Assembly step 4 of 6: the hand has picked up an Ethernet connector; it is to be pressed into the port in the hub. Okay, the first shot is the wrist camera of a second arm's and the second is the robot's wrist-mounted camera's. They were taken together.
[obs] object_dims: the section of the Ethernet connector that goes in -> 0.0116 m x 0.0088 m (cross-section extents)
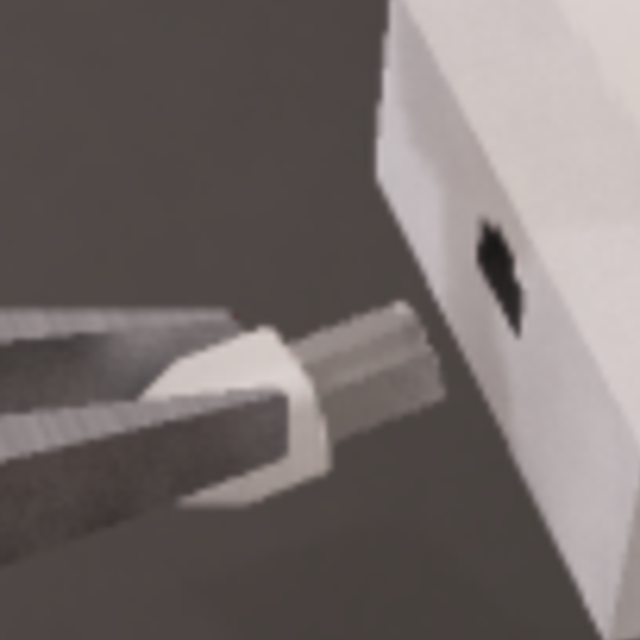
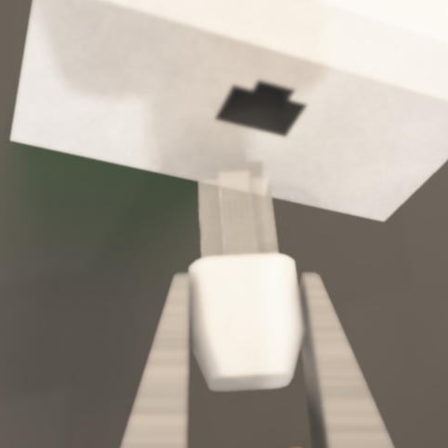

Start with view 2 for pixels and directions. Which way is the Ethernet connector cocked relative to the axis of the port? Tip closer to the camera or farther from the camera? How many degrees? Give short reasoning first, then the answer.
If it were straight, the Ethernet connector would be seen about 52° from end-on
It's seen about 60° from end-on
Its rear end leans 60 - 52 = 8° farther from the camera, so its tip points closer to the camera
Answer: 8° closer
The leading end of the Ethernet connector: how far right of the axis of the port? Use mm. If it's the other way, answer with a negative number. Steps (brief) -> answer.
Tip at (232, 188), port at (260, 111)
Gap along the axis ≈ 8.2 mm
Pushed straight in, it lands at (230, 151)
Its miss has a component of 32.7 px left
Scale that way ≈ 5.91 px/mm
Offset = 32.7 / 5.91 = 5.5 mm
Answer: -5.5
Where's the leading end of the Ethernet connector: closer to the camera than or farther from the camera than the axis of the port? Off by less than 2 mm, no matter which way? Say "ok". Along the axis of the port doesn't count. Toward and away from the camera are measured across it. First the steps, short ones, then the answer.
View 2: tip at (232, 188), port at (260, 111)
View 1: tip at (421, 349), port at (500, 276)
Let g be the gap along the axis, d the offset away from view 2's camera, and s the offset to the right in view 2
s ≈ -5.5 mm
In view 2 it looks 12.1 mm out along the axis: 0.71 g + 0.71 d + 0.03 s = 12.1
In view 1 it looks 6.1 mm across the axis (down is positive): 0.91 d + 0.41 s = 6.1
Solving: g = 8.1 mm, d = 9.2 mm
Answer: Farther
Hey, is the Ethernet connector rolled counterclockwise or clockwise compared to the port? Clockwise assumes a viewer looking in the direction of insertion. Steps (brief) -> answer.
Across its tip, its midline runs from (198, 189) to (267, 186)
Matched to the port, that would run from (200, 183) to (263, 192)
So it's rolled about 20° counterclockwise
Answer: Counterclockwise
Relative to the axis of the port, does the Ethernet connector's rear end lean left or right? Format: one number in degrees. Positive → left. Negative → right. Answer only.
-1
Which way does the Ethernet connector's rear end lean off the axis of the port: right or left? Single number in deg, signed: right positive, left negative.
1
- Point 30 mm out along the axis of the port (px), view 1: (243, 334)
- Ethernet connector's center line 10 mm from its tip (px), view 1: (340, 381)
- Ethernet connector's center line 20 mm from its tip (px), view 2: (242, 301)
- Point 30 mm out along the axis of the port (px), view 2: (276, 270)
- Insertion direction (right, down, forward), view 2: [-0.01, -0.80, 0.60]
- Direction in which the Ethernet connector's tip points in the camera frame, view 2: [-0.05, -0.87, 0.48]
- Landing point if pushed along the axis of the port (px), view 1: (488, 334)
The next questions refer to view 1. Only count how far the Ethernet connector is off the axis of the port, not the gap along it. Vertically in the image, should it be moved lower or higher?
Higher
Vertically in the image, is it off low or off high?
Low
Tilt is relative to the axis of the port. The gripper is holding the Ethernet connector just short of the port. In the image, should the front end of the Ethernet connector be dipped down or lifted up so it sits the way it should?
down
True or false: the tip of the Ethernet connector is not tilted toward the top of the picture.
False
